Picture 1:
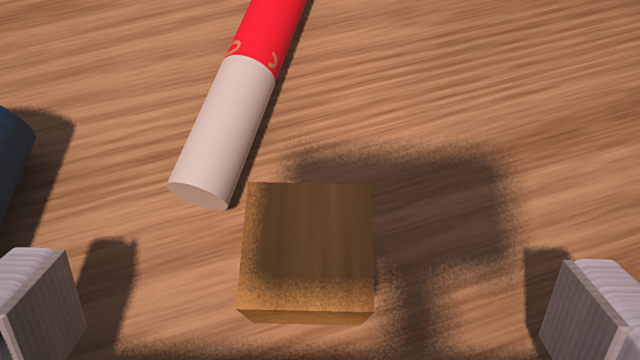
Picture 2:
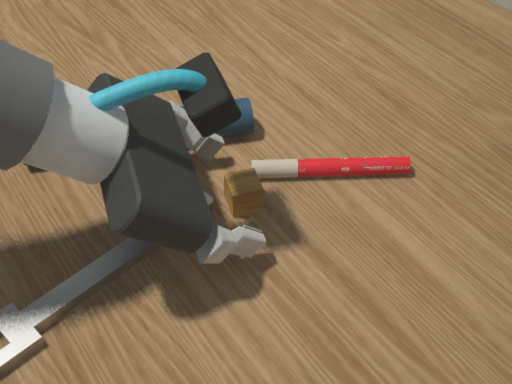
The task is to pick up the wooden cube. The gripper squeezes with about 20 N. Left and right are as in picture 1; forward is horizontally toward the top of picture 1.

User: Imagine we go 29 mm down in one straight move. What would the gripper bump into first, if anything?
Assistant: The table
